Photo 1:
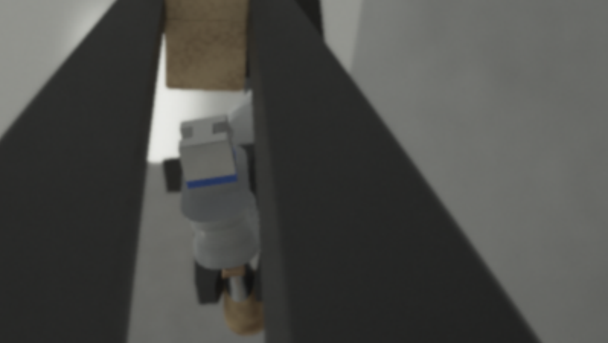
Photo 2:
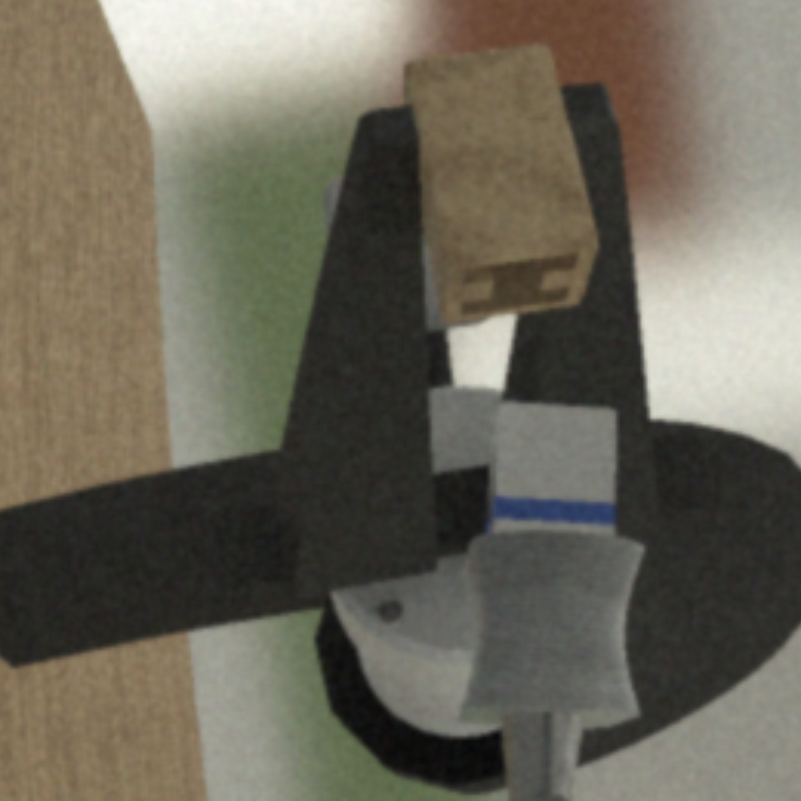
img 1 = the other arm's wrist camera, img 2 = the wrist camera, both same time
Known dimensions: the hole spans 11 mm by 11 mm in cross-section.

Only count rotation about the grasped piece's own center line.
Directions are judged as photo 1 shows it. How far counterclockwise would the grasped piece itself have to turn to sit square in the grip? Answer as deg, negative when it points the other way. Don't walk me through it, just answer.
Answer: -6

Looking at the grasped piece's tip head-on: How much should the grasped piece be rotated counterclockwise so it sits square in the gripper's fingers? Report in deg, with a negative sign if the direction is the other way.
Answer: -6

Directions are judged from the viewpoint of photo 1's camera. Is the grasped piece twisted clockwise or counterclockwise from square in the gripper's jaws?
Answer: Counterclockwise
